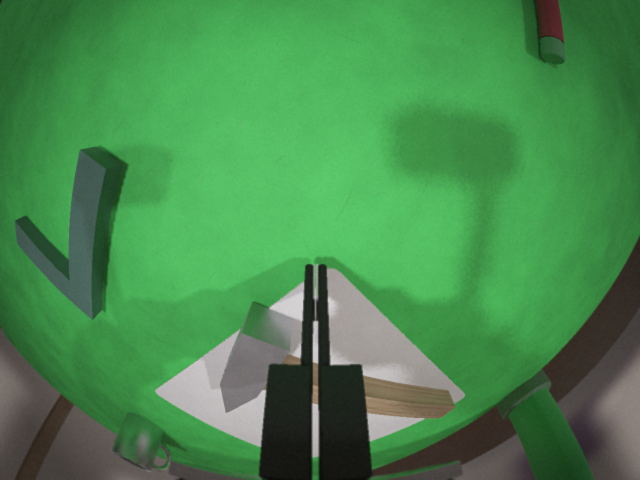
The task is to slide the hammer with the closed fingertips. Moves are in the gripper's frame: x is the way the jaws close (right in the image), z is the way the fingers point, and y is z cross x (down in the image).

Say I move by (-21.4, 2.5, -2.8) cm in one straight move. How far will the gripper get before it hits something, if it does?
All the way

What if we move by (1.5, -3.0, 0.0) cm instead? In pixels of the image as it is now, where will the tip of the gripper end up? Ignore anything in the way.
(349, 231)
